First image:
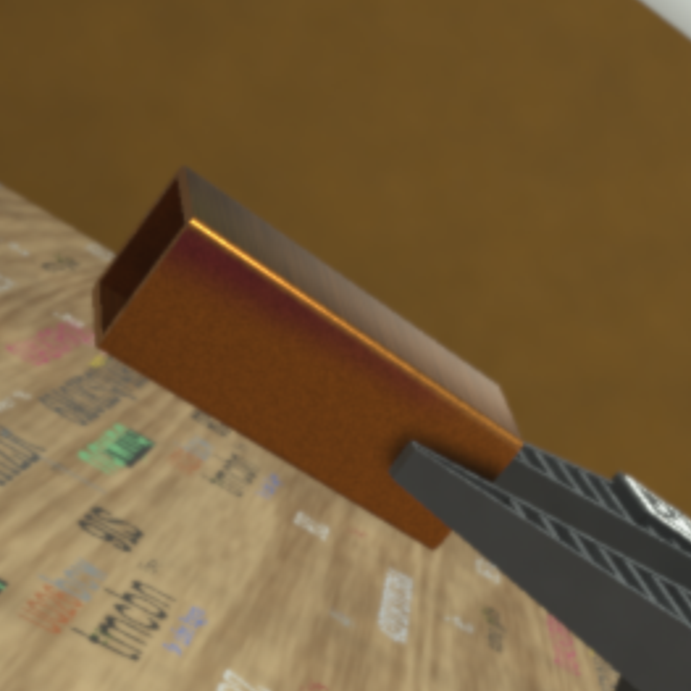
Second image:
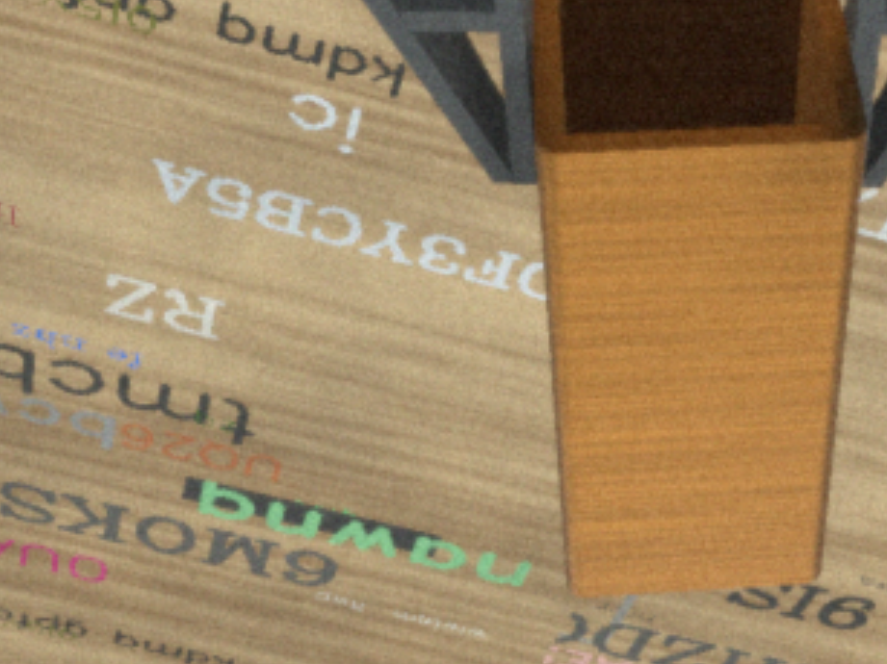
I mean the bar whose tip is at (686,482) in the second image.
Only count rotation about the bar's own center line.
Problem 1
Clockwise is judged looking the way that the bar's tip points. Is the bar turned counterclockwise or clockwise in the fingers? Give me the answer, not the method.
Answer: Counterclockwise
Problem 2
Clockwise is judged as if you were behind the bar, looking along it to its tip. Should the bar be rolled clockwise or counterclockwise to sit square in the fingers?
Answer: Clockwise
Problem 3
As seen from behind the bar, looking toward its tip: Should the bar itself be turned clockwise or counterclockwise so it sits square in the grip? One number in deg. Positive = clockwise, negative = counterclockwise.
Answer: 4.7
